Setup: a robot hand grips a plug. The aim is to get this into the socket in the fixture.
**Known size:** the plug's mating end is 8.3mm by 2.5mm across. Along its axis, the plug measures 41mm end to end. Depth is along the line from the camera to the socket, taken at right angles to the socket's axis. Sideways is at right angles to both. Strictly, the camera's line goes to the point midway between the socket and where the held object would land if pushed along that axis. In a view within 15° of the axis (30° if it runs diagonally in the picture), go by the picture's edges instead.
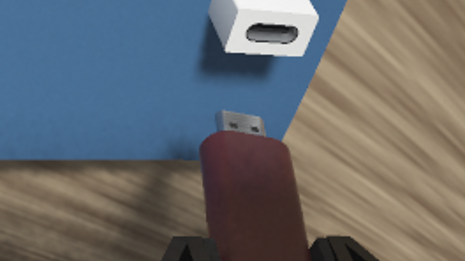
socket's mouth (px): (272, 33)
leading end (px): (238, 118)
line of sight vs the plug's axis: 45°
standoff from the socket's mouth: 7.7 mm
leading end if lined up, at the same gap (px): (289, 66)
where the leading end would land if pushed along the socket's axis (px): (225, 84)
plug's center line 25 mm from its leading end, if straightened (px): (286, 248)

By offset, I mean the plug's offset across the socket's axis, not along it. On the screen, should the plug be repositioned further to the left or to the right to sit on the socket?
It should be repositioned further to the right.

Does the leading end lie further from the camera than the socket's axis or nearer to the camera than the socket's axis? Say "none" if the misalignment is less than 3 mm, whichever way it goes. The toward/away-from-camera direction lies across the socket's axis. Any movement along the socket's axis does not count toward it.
further

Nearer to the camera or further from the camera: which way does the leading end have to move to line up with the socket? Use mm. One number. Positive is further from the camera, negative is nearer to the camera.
-6.2

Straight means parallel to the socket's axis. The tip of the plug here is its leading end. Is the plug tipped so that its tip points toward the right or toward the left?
Its tip points toward the right.

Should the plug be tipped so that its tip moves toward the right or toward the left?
Its tip should move toward the left.

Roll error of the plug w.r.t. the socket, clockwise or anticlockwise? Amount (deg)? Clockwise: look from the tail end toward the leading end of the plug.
clockwise, 1°
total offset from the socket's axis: 12.4 mm
